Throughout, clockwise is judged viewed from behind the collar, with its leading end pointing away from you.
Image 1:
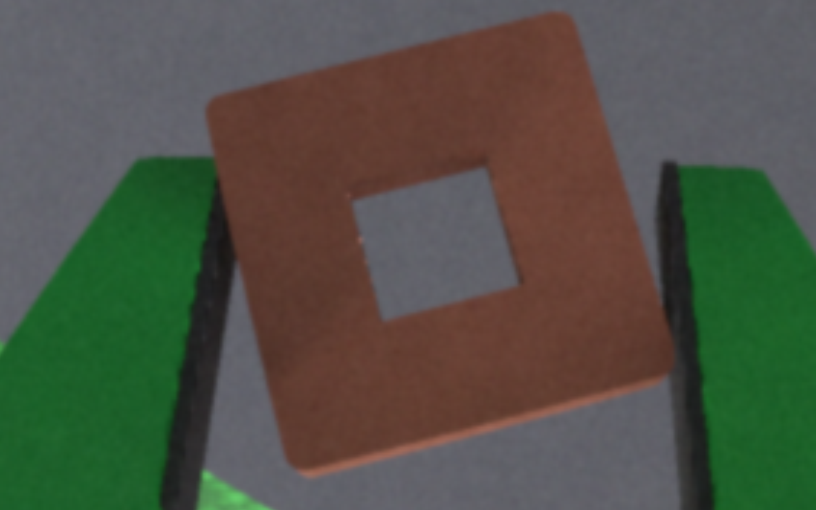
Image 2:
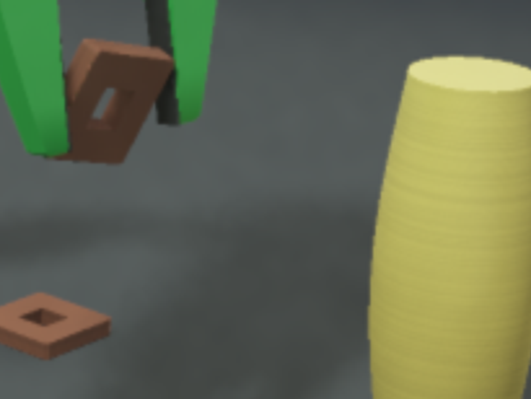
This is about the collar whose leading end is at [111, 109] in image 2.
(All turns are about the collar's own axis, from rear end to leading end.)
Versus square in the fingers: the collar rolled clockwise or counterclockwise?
counterclockwise

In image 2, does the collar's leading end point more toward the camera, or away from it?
toward

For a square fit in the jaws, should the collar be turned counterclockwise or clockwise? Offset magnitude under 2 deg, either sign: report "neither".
clockwise
